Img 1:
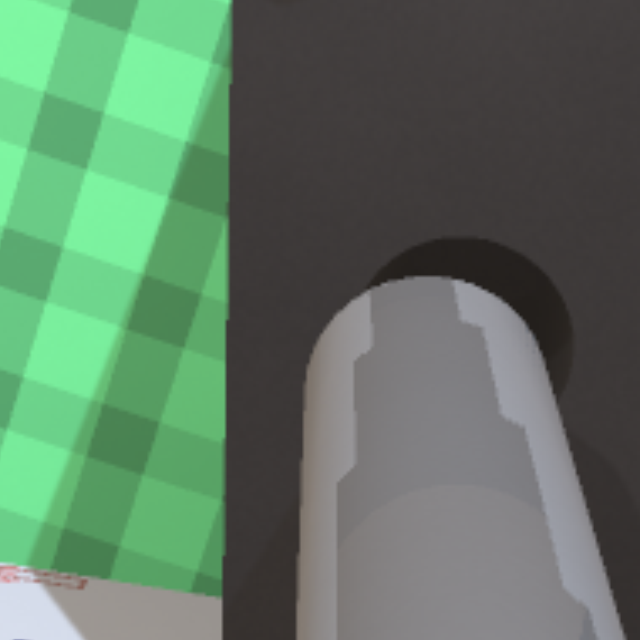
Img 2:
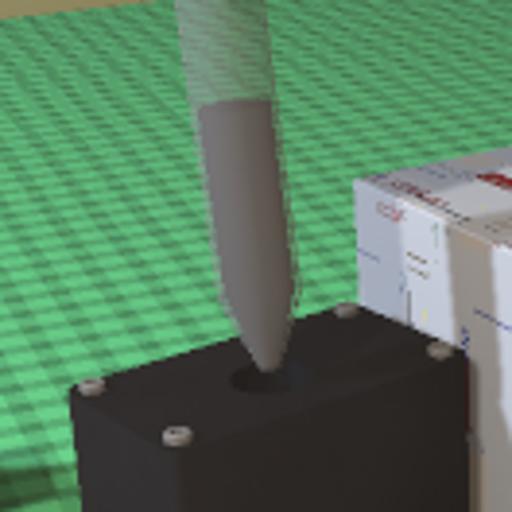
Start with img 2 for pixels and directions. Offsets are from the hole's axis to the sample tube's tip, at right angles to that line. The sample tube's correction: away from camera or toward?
Away from the camera.
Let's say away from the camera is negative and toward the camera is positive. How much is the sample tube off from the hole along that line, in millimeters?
+4.3 mm
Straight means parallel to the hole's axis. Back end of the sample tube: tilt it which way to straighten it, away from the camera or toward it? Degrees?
Toward the camera, 5.2°
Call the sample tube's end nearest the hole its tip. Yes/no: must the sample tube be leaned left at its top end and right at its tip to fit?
no
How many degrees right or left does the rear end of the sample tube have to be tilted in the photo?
3.5° right.
